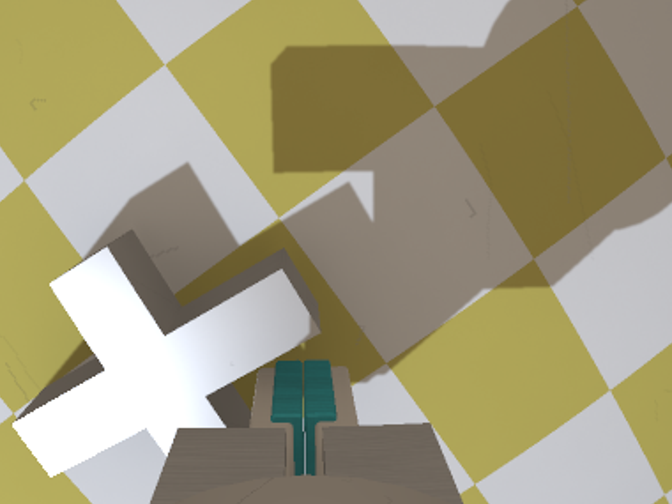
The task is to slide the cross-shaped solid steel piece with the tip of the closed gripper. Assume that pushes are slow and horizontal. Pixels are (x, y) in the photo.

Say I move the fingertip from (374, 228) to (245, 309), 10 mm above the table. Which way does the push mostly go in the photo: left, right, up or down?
left

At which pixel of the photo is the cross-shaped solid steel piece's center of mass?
(164, 365)

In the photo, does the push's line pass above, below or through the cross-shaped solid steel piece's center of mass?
Through it

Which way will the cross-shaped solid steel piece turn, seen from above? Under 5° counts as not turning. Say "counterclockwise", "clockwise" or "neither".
neither
